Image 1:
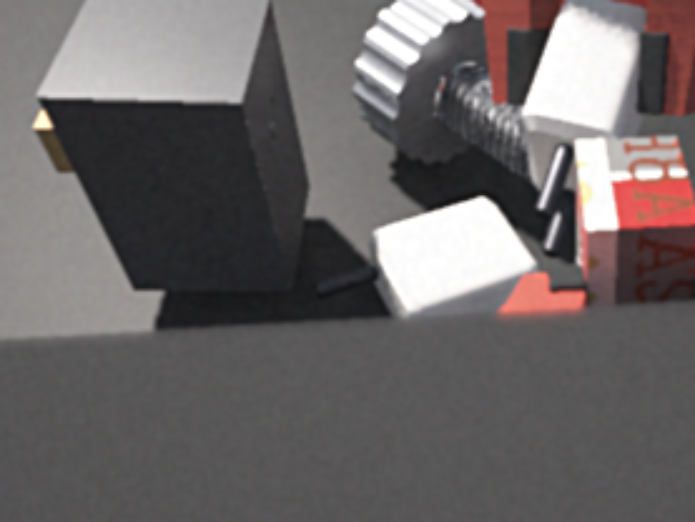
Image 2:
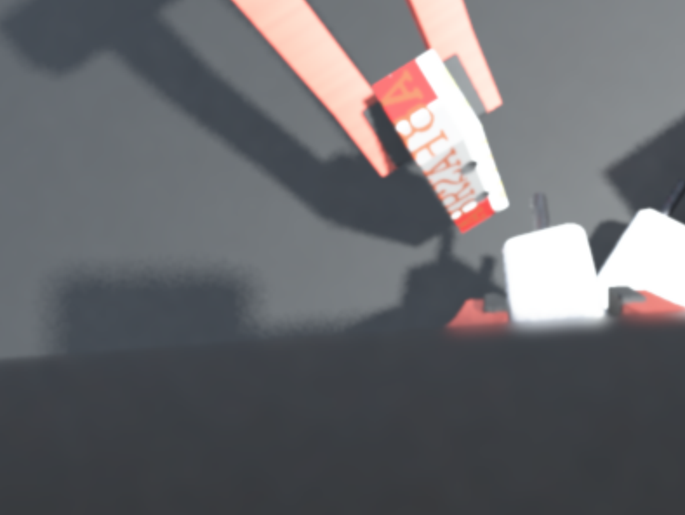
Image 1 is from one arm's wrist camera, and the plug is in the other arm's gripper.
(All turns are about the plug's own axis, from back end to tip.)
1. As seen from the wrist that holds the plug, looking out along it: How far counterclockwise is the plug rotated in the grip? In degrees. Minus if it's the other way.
15

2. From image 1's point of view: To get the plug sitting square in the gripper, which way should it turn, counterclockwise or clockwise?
Counterclockwise
